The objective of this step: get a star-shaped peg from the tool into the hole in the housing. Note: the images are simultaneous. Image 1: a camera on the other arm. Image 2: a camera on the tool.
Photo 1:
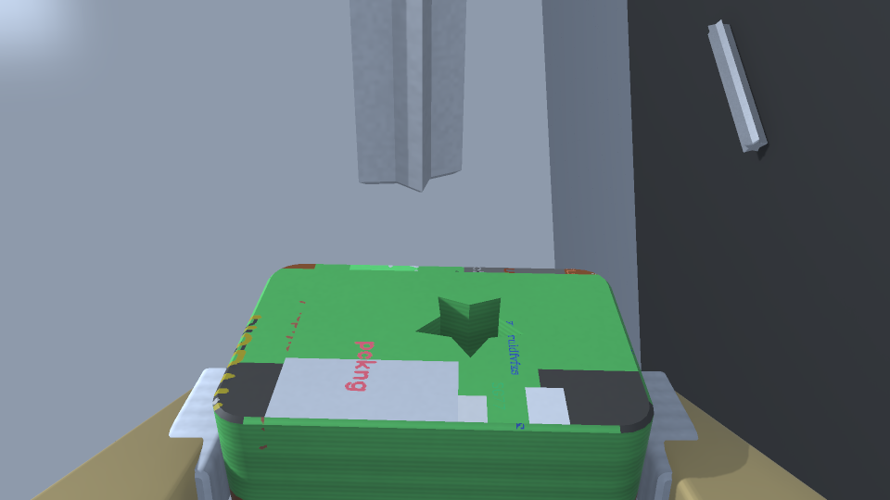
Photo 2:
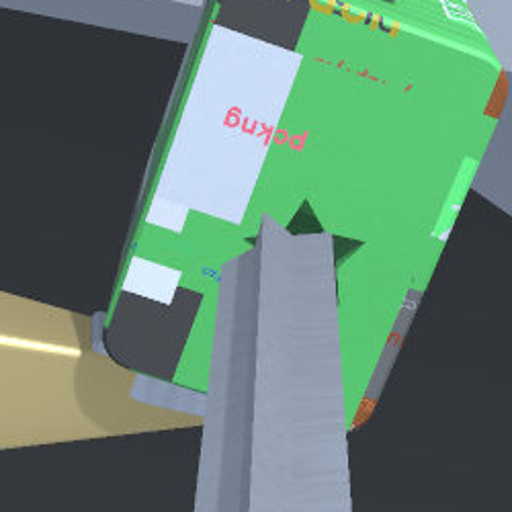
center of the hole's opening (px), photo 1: [469, 322]
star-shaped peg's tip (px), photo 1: [406, 173]
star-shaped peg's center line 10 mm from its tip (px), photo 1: [405, 63]
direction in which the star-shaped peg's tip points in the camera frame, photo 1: [-0.01, 0.87, 0.49]
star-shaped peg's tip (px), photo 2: [282, 263]
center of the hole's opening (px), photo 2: [303, 258]
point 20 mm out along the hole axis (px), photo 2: [307, 348]
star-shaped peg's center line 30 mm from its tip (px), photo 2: [279, 440]
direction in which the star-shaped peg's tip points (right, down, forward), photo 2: [0.01, -0.37, 0.93]
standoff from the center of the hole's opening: 19 mm
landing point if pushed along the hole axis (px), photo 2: [281, 185]
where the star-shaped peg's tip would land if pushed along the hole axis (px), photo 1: [409, 346]
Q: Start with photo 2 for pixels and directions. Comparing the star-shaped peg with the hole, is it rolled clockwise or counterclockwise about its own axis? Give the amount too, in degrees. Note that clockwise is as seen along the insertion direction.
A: counterclockwise, 19°
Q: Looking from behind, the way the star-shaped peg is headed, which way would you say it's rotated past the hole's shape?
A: Counterclockwise.
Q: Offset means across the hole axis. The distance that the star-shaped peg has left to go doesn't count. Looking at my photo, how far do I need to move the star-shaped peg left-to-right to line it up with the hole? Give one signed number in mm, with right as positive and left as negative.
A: +2 mm
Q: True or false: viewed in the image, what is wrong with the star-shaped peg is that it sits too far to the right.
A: False
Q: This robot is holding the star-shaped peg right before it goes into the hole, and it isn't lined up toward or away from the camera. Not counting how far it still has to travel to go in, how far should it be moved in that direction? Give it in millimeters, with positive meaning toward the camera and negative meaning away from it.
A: -8 mm
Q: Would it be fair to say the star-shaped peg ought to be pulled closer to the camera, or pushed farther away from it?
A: pushed
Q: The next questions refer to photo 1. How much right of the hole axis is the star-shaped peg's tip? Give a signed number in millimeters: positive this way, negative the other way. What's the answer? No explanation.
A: -6
